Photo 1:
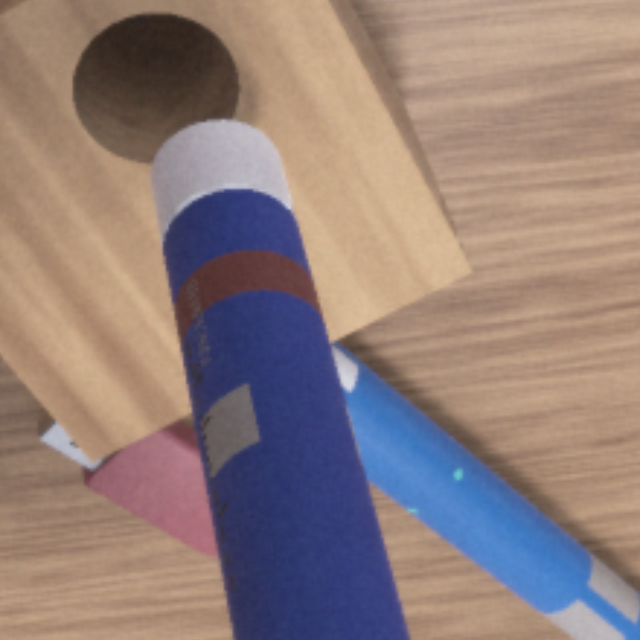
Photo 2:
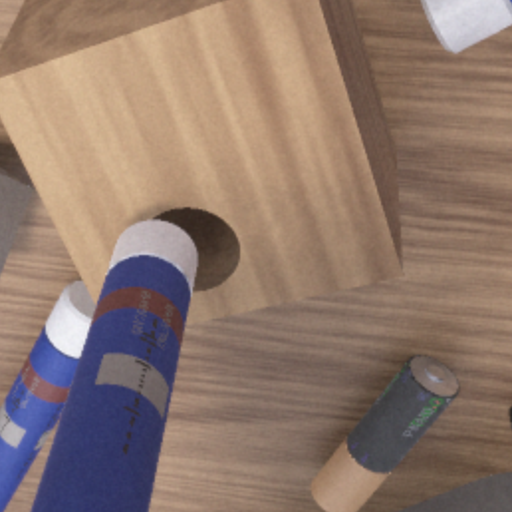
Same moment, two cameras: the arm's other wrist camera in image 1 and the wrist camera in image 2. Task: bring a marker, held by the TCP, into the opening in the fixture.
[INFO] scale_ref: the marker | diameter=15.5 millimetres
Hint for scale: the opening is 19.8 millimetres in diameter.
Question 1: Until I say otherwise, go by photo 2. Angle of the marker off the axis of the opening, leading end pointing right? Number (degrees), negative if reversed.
+1
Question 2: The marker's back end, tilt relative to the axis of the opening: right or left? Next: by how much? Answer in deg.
Left, 1°
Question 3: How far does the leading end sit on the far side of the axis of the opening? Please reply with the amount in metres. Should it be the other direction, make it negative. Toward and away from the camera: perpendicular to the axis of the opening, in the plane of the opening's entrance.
-0.0051
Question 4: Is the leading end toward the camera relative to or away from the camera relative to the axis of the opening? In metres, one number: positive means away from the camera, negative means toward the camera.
-0.0051
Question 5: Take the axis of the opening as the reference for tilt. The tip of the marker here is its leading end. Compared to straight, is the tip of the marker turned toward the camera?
No
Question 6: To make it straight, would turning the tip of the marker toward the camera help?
Yes
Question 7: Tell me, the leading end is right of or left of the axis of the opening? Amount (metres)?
Left, 0.0058 m
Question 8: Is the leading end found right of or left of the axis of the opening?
Left
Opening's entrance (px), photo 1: (156, 90)
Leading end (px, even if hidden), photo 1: (215, 170)
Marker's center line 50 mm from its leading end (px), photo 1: (285, 479)
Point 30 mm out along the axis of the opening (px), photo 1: (183, 227)
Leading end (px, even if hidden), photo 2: (156, 254)
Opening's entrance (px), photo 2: (188, 250)
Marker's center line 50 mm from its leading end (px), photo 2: (113, 420)
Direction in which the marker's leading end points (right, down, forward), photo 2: [0.21, -0.58, 0.79]
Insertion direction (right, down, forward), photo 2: [0.20, -0.66, 0.73]
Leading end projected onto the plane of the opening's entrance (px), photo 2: (162, 224)
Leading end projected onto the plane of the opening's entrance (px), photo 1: (205, 127)
